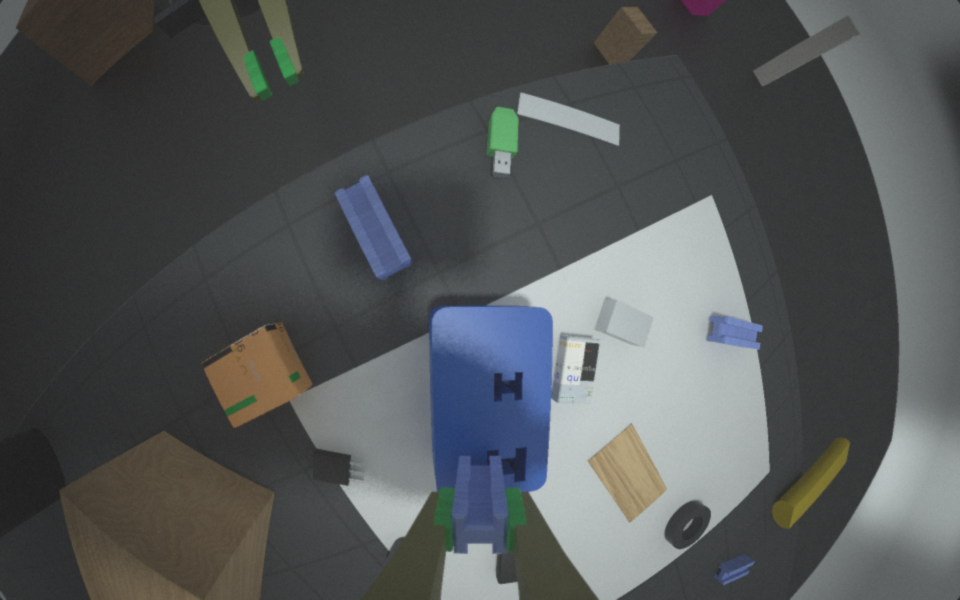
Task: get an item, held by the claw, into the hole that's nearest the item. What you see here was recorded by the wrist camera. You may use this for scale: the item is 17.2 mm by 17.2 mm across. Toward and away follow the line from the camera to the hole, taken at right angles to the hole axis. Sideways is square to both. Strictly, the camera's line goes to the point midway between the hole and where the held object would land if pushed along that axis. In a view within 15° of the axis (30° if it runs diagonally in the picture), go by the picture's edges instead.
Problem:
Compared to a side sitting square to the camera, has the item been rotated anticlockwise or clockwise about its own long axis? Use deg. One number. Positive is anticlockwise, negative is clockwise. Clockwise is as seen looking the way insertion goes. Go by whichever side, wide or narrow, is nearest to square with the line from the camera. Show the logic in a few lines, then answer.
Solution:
Across its leading end, its midline runs from (462, 472) to (497, 472)
Square to the camera, that would run from (462, 472) to (497, 472)
So it's rolled about 0°
Answer: 0

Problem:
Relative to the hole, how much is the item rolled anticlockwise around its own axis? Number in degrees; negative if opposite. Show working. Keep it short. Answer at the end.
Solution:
Across its leading end, its midline runs from (462, 472) to (497, 472)
Matched to the hole, that would run from (462, 472) to (497, 472)
So it's rolled about 0°
Answer: 0

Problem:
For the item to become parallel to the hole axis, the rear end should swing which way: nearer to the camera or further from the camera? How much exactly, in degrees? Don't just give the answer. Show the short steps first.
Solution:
Leading end at (479, 472)
30 mm back along its center line: (479, 509)
If it were straight, that would be at (494, 509)
The difference has a component of 4.4 px nearer to the camera
At about 2.19 px/mm, that's 4.4 / 2.19 = 2.0 mm
Its rear end leans asin(2.0 / 30) = 4° that way, so its leading end points further from the camera
Answer: 4° further

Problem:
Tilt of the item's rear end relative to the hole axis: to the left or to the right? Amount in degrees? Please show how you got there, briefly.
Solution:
Leading end at (479, 472)
30 mm back along its center line: (479, 509)
If it were straight, that would be at (494, 509)
The difference has a component of 13.6 px to the left
At about 2.8 px/mm, that's 13.6 / 2.8 = 4.9 mm
Its rear end leans asin(4.9 / 30) = 9° that way, so its leading end points to the right
Answer: 9° left
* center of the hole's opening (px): (506, 466)
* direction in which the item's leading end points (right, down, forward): [0.00, 0.00, 1.00]
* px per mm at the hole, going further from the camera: 1.9
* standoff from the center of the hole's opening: 1.5 mm
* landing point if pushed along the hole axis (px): (479, 470)
